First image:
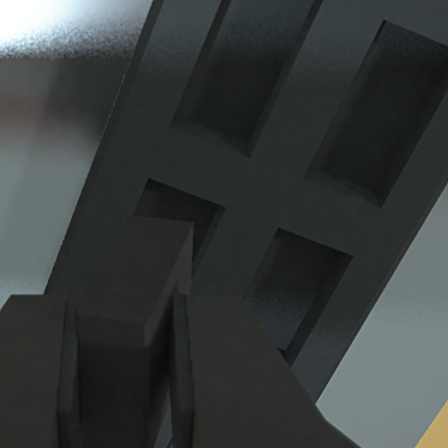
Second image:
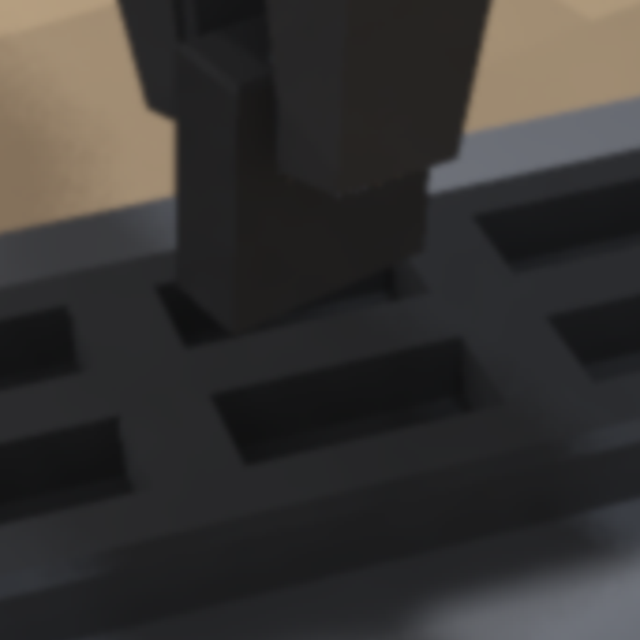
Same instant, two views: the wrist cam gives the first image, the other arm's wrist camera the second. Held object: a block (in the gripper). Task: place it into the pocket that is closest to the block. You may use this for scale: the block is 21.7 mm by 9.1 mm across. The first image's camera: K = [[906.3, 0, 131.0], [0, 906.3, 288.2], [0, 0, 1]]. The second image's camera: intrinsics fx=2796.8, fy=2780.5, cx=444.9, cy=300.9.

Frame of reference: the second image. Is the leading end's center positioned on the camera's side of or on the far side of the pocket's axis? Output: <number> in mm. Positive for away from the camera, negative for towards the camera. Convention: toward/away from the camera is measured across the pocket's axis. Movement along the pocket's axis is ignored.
-1.3

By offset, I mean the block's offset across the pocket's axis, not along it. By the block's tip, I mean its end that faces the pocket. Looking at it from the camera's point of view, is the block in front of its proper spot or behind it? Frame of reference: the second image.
front

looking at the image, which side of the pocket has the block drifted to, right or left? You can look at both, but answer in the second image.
left

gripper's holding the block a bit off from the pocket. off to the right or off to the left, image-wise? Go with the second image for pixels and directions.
to the left

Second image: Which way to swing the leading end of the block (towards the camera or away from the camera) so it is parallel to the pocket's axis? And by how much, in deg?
Towards, 7°

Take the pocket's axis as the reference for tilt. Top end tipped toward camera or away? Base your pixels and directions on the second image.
toward

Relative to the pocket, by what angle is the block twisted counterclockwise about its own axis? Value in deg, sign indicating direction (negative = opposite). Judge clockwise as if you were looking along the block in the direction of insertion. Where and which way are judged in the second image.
+20

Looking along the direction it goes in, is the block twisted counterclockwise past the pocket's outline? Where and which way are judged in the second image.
Yes.

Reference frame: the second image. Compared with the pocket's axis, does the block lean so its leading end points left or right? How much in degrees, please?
Left, 6°
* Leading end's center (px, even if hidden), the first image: (160, 284)
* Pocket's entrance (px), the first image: (157, 260)
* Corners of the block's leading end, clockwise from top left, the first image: (135, 217), (189, 224), (184, 346), (133, 339)
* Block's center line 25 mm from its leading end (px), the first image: (115, 381)
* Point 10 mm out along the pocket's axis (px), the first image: (153, 290)
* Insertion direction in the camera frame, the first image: [0.09, -0.48, 0.87]
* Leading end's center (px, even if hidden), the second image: (301, 272)
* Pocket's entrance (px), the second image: (356, 399)
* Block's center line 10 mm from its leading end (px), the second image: (304, 185)
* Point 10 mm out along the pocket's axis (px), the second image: (348, 310)
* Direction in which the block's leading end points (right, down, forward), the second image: [-0.06, 0.78, 0.62]
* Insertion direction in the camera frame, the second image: [0.06, 0.85, 0.53]
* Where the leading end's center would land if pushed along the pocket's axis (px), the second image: (314, 410)
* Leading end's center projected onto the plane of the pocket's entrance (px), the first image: (166, 238)

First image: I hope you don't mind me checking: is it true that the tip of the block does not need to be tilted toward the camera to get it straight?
Yes

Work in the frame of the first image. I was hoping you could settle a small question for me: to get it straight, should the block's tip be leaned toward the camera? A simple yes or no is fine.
No

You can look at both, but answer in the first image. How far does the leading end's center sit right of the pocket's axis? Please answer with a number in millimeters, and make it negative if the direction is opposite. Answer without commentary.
+0.9

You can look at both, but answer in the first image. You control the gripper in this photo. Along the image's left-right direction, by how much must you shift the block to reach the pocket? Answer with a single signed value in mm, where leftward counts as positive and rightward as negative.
+0.9 mm

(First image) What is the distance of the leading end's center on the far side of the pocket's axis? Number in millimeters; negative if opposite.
-4.2

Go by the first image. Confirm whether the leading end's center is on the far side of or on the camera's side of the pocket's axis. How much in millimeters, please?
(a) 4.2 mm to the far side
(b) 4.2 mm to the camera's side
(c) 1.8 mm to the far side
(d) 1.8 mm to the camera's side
b
